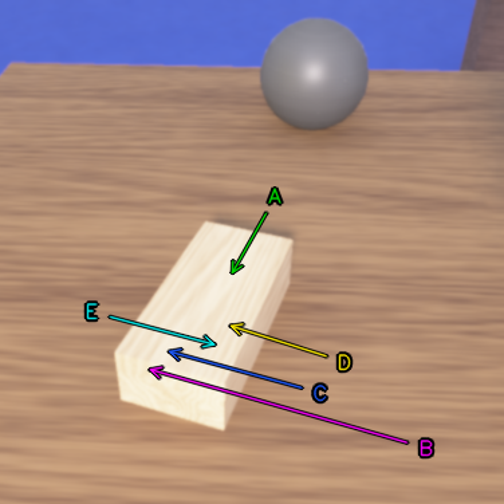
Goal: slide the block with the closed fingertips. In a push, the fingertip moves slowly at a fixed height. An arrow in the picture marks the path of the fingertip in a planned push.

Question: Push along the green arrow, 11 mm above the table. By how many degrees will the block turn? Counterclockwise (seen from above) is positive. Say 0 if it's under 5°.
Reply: 0
